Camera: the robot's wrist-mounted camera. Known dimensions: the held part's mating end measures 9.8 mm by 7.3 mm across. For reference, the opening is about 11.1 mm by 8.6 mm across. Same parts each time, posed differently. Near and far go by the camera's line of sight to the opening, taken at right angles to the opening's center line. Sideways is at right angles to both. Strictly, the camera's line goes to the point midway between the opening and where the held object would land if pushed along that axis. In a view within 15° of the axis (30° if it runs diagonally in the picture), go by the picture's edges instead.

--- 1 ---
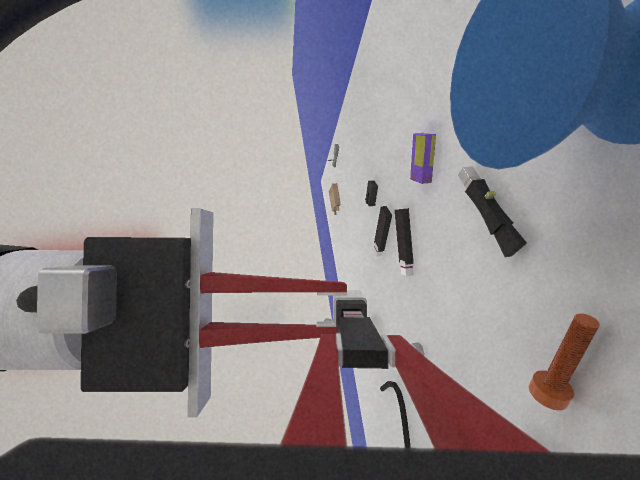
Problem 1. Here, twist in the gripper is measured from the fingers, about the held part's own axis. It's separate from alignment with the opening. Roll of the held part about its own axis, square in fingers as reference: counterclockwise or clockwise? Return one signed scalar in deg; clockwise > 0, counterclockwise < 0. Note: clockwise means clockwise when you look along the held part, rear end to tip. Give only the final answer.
0

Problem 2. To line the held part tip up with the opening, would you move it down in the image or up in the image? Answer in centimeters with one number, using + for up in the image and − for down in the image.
0.00

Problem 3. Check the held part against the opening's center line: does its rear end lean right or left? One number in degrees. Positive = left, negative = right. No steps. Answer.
0
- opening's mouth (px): [351, 316]

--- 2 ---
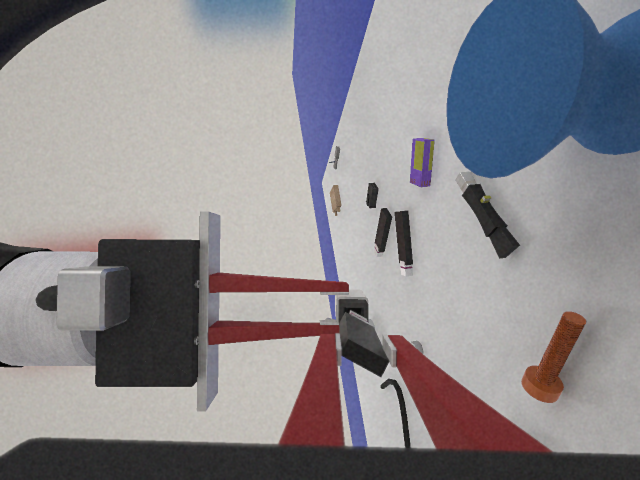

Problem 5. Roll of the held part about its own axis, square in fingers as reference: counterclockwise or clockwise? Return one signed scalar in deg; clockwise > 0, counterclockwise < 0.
27

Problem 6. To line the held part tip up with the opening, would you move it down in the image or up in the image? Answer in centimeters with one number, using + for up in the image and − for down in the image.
0.02

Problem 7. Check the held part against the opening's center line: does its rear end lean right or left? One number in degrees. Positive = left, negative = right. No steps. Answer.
2
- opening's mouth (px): [353, 315]

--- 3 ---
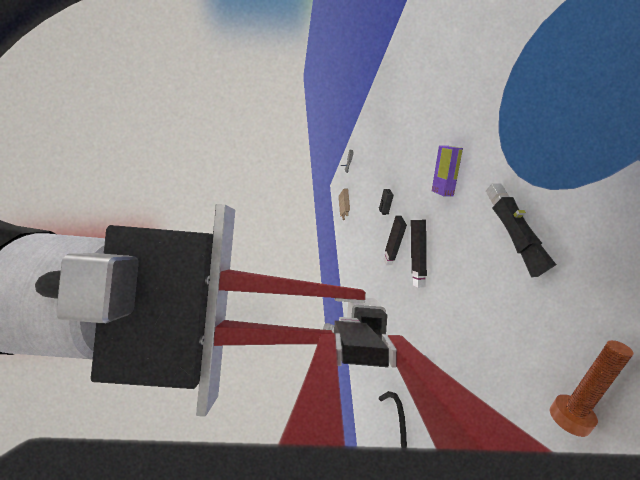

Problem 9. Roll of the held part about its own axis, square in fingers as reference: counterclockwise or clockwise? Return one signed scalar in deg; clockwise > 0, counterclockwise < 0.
4

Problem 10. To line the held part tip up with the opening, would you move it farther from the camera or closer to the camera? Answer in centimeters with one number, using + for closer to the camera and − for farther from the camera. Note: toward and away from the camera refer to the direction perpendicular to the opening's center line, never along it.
-0.62

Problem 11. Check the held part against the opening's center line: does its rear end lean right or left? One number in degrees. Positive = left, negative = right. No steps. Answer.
-3
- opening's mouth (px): [371, 325]

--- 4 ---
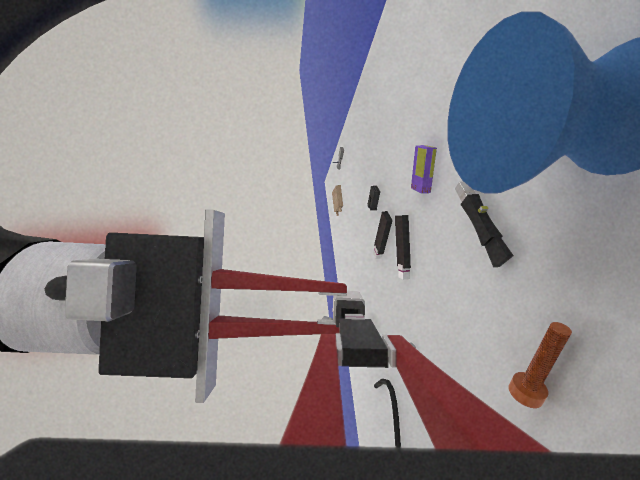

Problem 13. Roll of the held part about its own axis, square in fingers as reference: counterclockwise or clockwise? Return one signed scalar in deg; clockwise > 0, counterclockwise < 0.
0

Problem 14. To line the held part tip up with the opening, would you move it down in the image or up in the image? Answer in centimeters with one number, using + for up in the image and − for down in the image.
-0.16

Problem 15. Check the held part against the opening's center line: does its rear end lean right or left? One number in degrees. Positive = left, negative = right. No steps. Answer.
1
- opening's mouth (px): [350, 316]

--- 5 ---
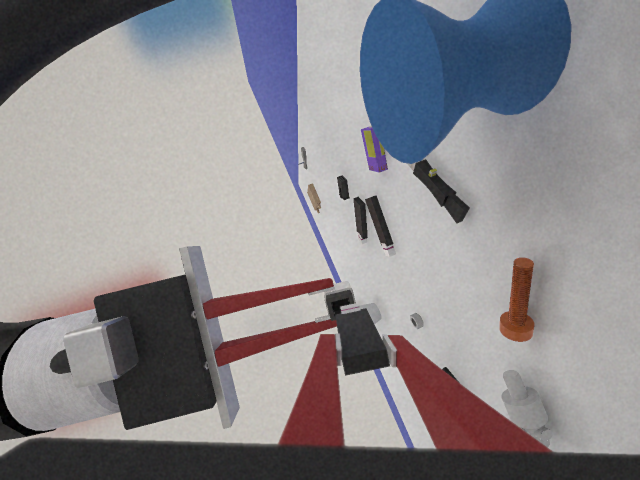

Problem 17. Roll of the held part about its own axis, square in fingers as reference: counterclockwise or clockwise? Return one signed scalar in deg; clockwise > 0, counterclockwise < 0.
-13

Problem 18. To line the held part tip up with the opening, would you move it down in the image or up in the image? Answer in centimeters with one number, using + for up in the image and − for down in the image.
-0.33

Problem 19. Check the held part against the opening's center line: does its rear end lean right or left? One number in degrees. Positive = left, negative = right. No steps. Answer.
-1
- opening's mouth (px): [341, 306]

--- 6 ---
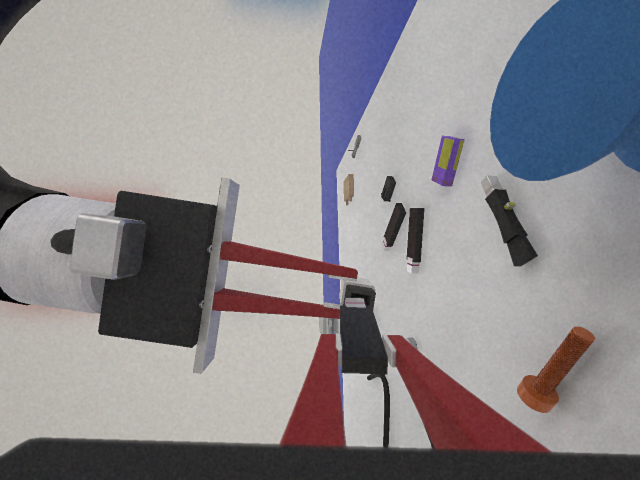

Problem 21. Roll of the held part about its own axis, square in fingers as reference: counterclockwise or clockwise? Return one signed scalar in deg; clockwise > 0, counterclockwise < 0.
0

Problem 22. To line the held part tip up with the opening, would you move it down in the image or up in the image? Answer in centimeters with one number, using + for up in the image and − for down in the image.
-0.12

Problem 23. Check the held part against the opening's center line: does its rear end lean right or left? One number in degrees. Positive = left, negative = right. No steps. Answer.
1
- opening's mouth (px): [359, 301]

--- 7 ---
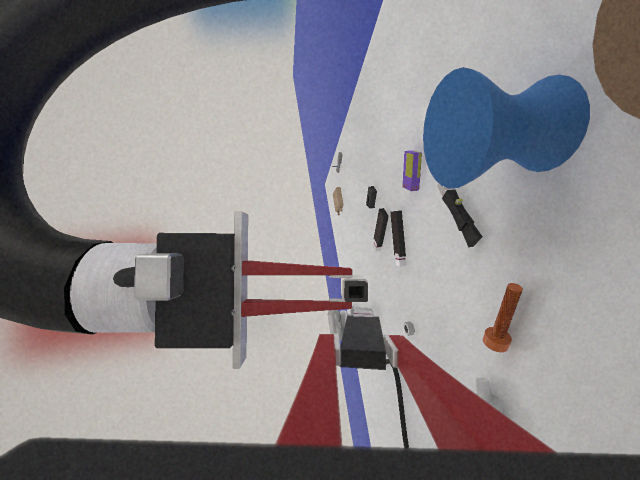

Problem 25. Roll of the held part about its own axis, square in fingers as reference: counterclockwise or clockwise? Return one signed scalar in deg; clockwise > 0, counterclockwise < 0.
0

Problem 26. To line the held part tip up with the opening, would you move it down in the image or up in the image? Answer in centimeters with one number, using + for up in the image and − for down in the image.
0.42

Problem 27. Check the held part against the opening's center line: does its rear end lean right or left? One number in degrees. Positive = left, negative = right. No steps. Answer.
7
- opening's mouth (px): [356, 292]

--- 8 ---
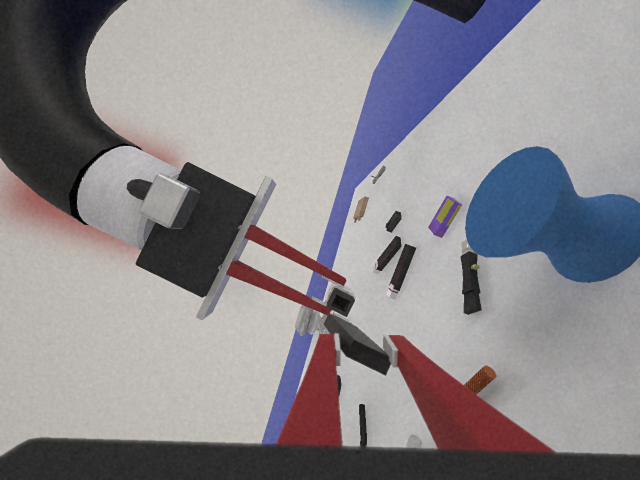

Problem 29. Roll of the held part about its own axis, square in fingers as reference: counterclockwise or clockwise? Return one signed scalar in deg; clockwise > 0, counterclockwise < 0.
27

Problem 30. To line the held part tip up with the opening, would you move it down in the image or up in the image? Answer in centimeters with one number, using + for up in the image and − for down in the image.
-0.22

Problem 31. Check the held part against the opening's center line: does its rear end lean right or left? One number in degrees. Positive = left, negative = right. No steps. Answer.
-10
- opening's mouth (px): [340, 303]
